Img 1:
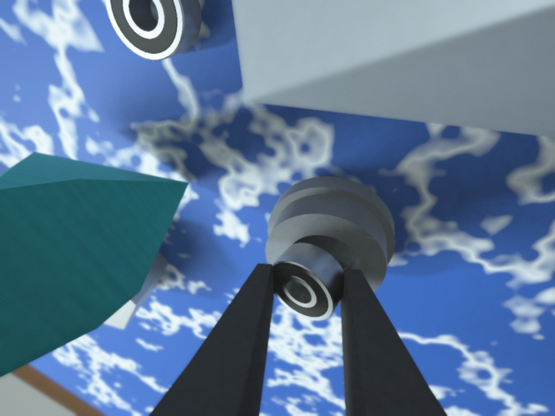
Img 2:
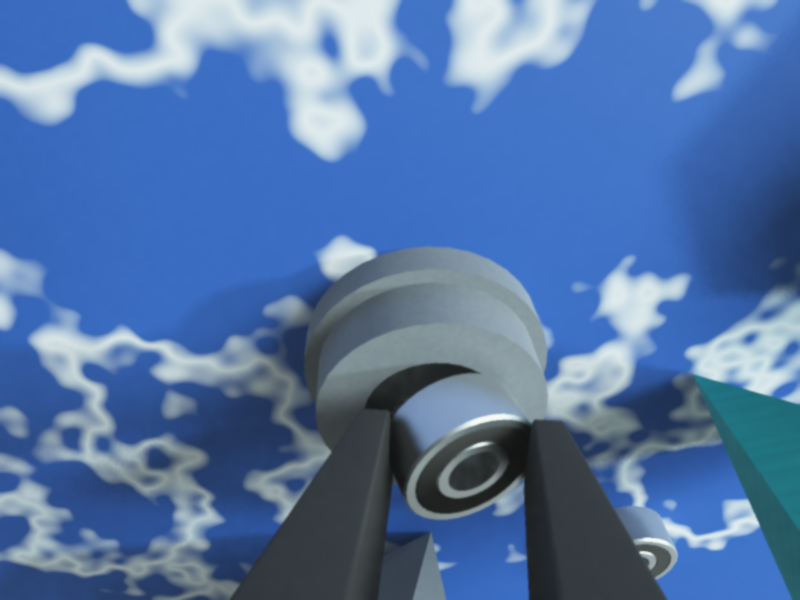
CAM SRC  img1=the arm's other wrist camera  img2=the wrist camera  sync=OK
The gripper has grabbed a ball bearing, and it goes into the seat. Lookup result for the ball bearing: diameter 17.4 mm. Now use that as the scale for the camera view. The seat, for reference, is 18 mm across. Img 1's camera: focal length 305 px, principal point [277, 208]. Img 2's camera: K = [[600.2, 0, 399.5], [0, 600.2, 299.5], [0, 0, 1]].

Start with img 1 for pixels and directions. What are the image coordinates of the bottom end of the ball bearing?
[313, 272]
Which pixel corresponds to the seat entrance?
[322, 262]
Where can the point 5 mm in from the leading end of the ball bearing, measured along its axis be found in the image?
[303, 285]
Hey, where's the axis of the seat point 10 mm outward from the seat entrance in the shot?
[315, 294]
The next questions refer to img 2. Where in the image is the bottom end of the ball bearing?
[448, 426]
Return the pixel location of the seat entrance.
[432, 414]
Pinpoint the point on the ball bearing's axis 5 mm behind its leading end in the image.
[465, 457]
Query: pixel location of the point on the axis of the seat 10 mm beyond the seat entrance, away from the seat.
[441, 478]
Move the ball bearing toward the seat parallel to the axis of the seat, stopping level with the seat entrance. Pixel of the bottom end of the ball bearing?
[445, 409]
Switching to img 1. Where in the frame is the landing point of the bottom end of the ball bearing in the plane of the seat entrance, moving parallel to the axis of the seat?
[315, 263]
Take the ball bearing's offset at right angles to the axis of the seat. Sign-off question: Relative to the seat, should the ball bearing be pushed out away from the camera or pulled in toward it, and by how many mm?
In toward the camera, 0.9 mm
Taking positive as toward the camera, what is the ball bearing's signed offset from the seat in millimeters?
-0.9 mm
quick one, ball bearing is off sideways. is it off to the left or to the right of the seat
to the left
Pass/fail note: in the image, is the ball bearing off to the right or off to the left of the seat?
Off to the left
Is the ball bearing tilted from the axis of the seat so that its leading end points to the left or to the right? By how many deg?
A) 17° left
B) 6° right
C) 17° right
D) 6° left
C
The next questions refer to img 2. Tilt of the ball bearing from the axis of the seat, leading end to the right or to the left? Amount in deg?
17° left
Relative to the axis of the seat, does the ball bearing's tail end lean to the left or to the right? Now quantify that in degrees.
17° right
